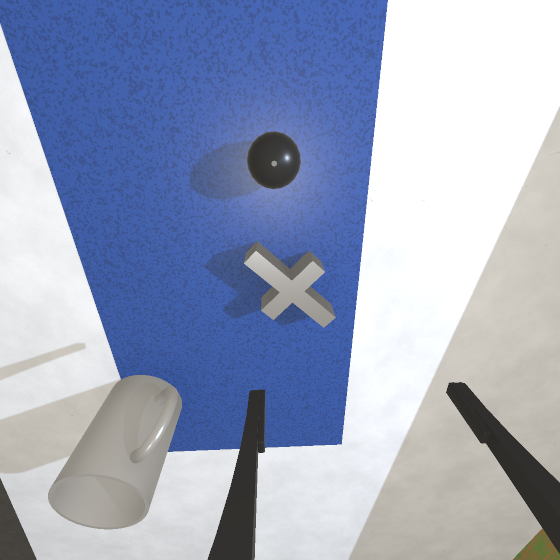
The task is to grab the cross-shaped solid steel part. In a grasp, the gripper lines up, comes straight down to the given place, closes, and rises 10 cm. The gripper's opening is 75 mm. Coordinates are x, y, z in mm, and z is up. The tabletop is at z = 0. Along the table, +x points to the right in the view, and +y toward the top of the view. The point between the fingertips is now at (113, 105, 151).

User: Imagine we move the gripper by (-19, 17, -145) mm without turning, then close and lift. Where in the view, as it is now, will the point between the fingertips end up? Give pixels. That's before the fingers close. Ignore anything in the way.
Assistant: (290, 239)

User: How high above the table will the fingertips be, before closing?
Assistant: 6 mm

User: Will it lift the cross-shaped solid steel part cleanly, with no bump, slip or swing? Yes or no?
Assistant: No
